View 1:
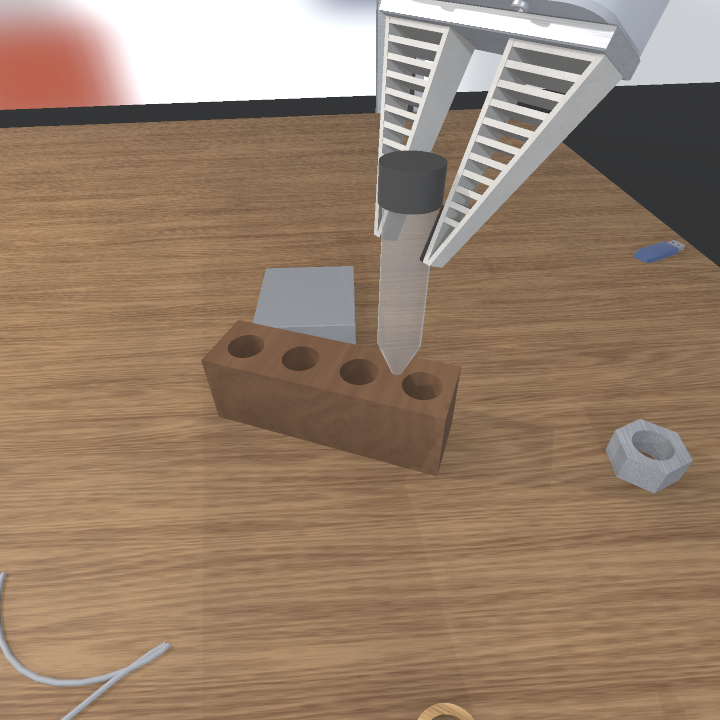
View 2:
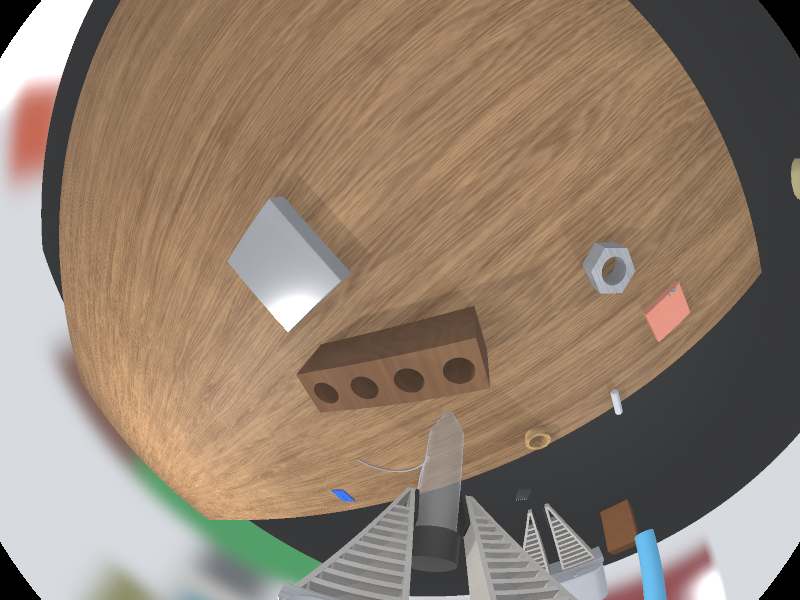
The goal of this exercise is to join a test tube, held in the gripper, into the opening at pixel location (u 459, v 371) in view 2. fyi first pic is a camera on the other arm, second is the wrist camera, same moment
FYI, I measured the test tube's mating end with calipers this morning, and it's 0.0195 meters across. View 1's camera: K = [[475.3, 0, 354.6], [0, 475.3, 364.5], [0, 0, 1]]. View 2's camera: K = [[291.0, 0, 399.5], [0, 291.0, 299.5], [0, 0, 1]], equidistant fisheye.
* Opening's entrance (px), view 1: (422, 385)
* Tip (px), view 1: (396, 371)
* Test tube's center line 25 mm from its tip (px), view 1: (400, 328)
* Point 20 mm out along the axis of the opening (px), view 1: (425, 356)
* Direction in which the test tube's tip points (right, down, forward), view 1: [0.00, 0.76, 0.65]
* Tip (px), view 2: (449, 414)
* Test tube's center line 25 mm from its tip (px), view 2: (445, 444)
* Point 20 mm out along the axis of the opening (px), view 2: (457, 391)
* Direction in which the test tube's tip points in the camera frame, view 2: [0.20, -0.36, 0.91]
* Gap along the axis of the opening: 21 mm
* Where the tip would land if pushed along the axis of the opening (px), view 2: (451, 392)
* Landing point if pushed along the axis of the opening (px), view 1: (395, 402)
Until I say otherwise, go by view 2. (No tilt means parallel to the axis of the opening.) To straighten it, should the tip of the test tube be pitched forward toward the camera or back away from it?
The tip should be pitched forward toward the camera.
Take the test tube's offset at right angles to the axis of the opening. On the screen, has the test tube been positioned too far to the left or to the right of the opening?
It has been positioned too far to the left.
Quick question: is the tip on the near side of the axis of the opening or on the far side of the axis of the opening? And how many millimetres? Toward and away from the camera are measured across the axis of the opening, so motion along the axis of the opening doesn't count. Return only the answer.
18 mm to the far side
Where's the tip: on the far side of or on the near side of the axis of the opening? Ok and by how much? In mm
18 mm to the far side
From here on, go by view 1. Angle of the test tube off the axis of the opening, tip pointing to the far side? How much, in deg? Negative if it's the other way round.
-1.2
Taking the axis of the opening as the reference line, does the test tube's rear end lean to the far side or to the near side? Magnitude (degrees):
1.2° to the far side
